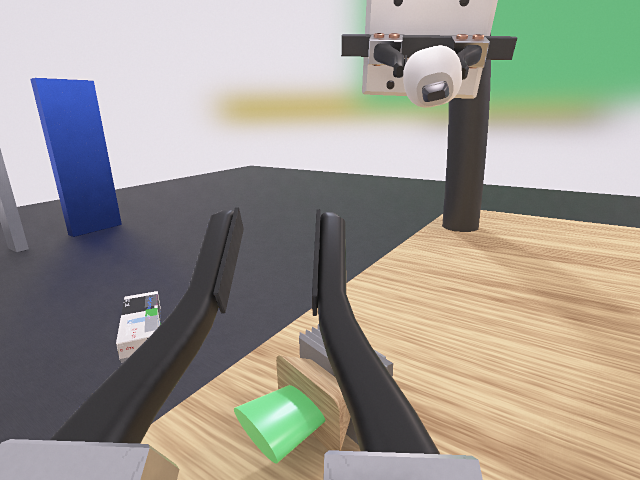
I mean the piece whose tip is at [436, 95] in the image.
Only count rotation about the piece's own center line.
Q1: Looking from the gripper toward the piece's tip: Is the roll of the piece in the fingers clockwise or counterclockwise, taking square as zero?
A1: clockwise
